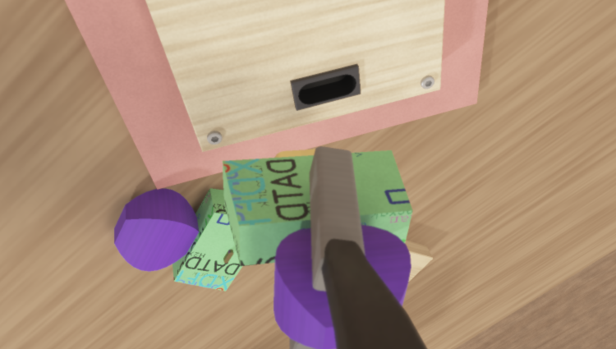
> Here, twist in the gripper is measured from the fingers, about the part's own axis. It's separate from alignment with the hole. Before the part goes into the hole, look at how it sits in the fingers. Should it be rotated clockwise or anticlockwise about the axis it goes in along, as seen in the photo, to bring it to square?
It should be rotated clockwise.
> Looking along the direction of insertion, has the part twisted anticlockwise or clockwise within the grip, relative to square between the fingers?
anticlockwise
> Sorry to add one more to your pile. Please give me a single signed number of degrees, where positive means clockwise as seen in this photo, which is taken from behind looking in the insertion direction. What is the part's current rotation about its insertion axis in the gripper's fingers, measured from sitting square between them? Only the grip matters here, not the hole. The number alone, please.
-7
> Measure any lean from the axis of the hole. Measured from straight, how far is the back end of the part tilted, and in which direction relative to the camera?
5°, toward the camera
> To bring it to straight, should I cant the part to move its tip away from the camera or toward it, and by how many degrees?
Tip toward the camera, 5°
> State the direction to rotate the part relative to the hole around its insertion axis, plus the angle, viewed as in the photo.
counterclockwise, 12°
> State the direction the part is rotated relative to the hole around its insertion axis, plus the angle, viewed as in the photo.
clockwise, 12°
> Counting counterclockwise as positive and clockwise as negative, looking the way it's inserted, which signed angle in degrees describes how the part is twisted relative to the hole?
-12°
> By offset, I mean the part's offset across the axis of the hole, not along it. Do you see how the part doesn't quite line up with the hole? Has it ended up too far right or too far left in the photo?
It's ended up too far left.
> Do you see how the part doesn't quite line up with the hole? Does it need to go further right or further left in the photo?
It needs to go further right.
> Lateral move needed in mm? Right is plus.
15.2 mm
